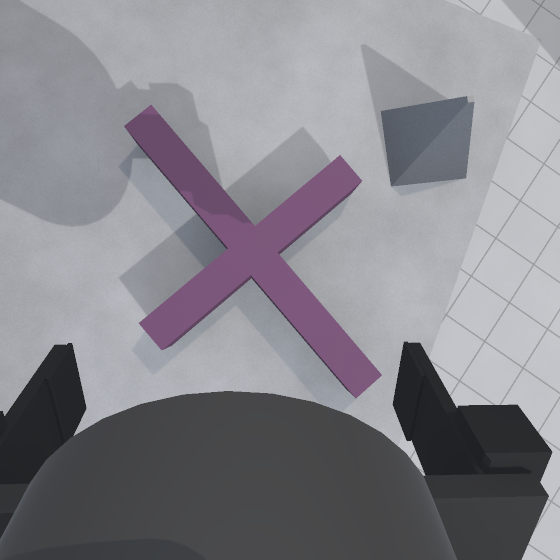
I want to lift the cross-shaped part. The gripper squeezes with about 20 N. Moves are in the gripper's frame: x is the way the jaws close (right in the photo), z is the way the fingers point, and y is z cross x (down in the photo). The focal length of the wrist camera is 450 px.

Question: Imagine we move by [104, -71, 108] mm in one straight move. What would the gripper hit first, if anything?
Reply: Nothing

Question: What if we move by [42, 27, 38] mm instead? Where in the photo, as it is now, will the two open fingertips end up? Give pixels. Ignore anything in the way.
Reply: [235, 367] and [465, 366]

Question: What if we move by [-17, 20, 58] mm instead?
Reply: [96, 325] and [315, 324]
